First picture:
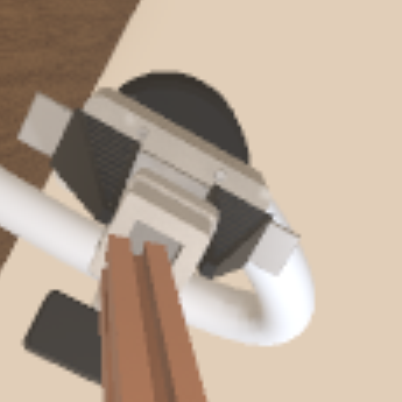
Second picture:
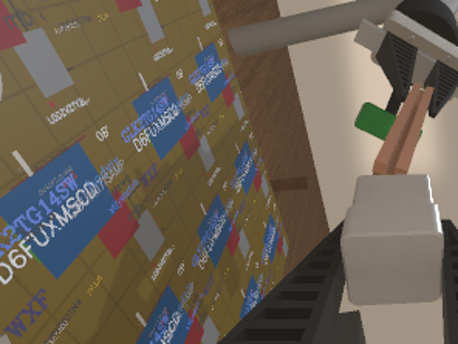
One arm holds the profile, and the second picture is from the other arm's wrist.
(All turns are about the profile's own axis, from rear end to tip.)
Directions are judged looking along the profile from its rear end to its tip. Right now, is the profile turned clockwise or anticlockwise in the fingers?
Clockwise
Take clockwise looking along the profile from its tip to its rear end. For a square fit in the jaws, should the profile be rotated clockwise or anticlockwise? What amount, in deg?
Clockwise, 13.4°
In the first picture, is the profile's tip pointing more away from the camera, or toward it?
Away
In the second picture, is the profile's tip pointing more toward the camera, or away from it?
Toward
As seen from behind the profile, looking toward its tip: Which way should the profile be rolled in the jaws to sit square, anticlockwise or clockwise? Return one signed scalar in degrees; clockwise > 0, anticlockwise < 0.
-13.4
